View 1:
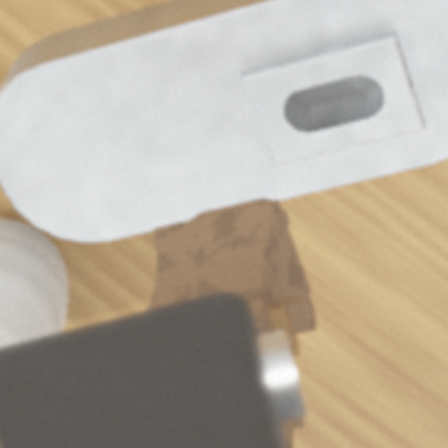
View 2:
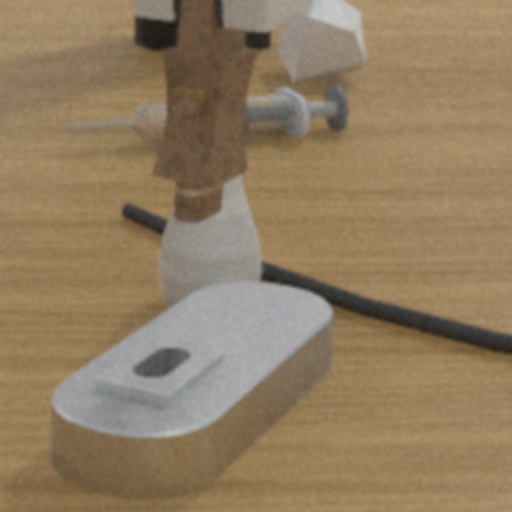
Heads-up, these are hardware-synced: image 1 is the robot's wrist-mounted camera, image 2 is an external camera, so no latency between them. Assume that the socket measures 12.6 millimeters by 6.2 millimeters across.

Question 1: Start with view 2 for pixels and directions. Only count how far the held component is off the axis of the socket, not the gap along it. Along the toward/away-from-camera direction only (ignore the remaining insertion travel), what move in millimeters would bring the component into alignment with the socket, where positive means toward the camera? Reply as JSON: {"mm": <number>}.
{"mm": 10}

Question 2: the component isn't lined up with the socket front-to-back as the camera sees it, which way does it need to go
forward, toward the camera

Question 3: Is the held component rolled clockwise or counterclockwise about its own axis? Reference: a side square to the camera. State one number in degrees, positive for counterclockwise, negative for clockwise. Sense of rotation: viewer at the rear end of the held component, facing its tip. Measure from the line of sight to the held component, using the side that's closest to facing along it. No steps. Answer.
-25.5

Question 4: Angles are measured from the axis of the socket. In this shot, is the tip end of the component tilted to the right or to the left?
It's tilted to the left.

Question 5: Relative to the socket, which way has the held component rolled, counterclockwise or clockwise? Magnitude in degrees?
Counterclockwise, 0.6°
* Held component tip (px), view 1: (237, 224)
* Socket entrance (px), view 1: (333, 104)
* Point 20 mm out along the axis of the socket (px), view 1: (340, 191)
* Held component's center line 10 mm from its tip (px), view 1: (229, 275)
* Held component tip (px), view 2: (197, 214)
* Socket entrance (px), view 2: (162, 362)
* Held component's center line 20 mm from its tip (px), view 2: (207, 95)
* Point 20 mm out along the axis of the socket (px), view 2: (163, 242)
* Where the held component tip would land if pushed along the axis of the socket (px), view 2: (195, 337)
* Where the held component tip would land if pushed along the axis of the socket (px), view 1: (244, 128)

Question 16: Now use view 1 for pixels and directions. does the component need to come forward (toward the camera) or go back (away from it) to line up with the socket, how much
forward, 4 mm
